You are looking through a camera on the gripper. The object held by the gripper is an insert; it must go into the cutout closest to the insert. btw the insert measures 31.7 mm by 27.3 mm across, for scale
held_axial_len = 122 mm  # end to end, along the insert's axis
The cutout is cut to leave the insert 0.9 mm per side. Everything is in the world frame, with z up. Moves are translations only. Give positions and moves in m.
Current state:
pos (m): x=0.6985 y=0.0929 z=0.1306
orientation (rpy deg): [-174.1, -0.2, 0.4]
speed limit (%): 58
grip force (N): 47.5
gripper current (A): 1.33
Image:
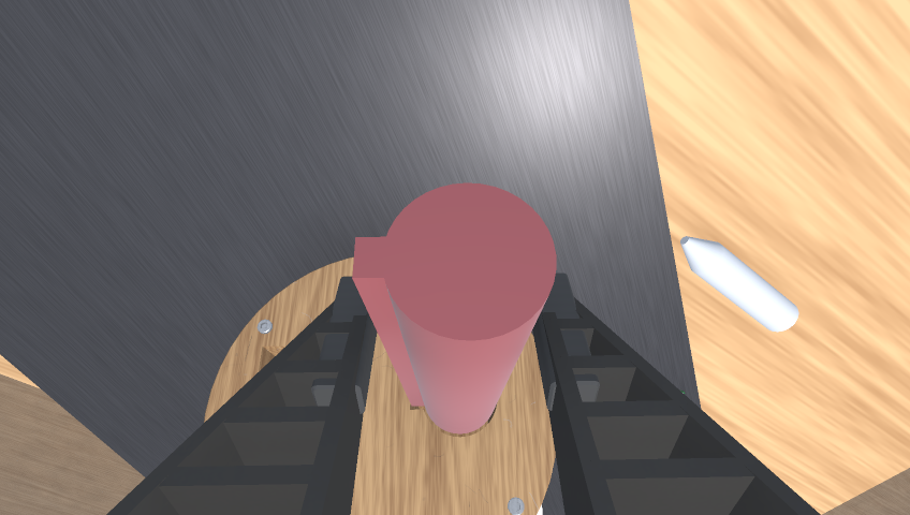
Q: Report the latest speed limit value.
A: 58%
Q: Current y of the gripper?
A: 0.0929
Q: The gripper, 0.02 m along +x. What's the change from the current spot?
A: x=0.0200 y=0.0000 z=0.0000
